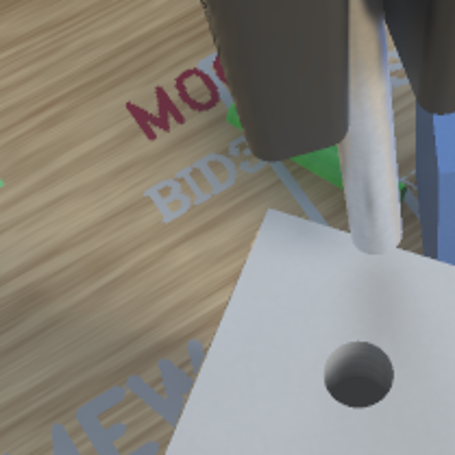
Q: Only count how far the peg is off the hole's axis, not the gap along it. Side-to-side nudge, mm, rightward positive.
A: -1 mm
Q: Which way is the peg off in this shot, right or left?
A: It's off to the right.
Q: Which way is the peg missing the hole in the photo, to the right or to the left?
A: It's missing it to the right.
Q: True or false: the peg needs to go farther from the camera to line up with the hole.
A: False
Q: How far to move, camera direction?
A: 14 mm toward the camera.
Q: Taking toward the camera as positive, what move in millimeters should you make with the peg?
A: 14 mm
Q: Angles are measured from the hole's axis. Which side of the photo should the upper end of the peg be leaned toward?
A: The right.
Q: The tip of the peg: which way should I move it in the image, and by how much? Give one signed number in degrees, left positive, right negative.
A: 5°
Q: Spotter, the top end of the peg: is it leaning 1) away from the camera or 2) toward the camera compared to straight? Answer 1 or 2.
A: 1
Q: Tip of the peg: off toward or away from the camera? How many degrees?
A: Toward, 6°
